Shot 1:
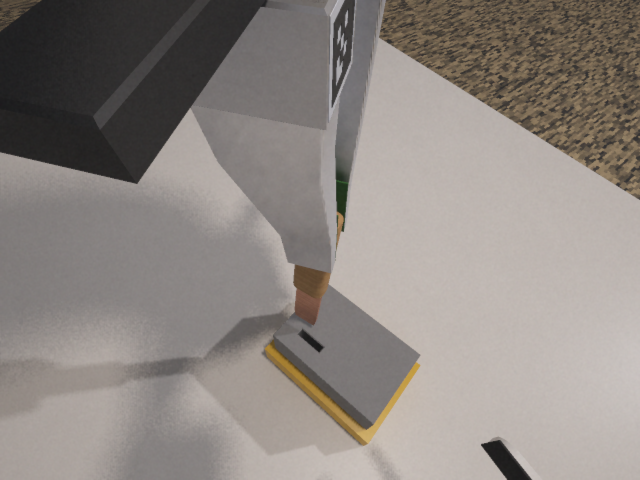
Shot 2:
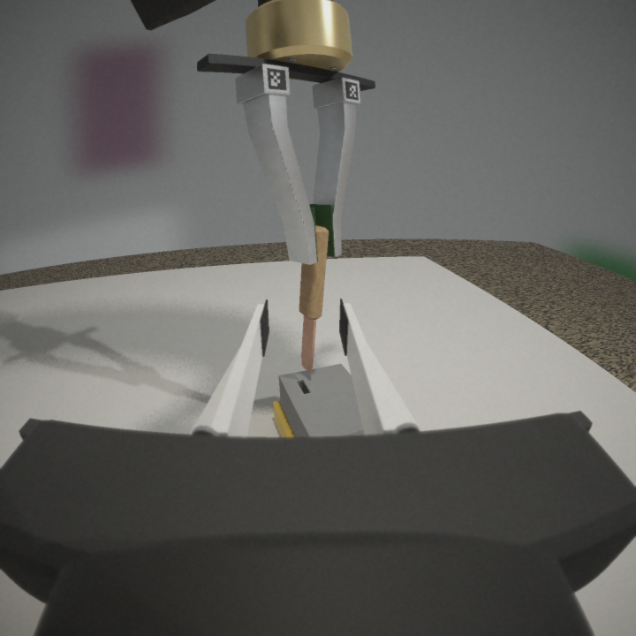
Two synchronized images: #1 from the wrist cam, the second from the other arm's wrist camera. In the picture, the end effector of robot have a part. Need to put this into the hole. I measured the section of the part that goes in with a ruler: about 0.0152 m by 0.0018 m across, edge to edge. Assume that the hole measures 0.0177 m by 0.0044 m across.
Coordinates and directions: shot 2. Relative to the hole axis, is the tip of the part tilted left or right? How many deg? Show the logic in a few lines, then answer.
Tip at [306, 369]
50 mm back along its center line: [310, 304]
If it were straight, that would be at [304, 304]
The difference has a component of 6.2 px right
At about 1.5 px/mm, that's 6.2 / 1.5 = 4.1 mm
Its tail end leans asin(4.1 / 50) = 5° that way, so its tip points left
=> left, 5 degrees

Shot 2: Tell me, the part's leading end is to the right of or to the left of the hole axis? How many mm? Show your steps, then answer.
Tip at [306, 369], hole at [303, 386]
Gap along the axis ≈ 7.0 mm
Pushed straight in, it lands at [306, 377]
Its miss has a component of 3.8 px right
Scale that way ≈ 1.39 px/mm
Offset = 3.8 / 1.39 = 2.7 mm
=> right, 2.7 mm

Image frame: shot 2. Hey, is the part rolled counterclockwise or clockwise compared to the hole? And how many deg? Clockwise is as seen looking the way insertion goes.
counterclockwise, 9 degrees

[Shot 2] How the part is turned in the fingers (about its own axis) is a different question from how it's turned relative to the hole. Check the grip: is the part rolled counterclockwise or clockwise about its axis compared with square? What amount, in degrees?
clockwise, 16 degrees

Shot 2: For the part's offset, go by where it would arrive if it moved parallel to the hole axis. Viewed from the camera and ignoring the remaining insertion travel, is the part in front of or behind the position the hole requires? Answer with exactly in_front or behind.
behind

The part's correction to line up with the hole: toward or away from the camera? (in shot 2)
Toward
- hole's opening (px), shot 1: [310, 340]
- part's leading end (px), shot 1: [304, 319]
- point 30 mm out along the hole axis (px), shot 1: [311, 323]
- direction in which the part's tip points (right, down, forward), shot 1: [-0.10, 0.60, 0.80]
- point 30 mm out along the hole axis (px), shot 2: [301, 348]
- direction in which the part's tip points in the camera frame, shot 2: [-0.07, 0.93, 0.37]
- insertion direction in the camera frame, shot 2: [0.01, 0.92, 0.39]
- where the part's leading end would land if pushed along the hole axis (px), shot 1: [304, 323]
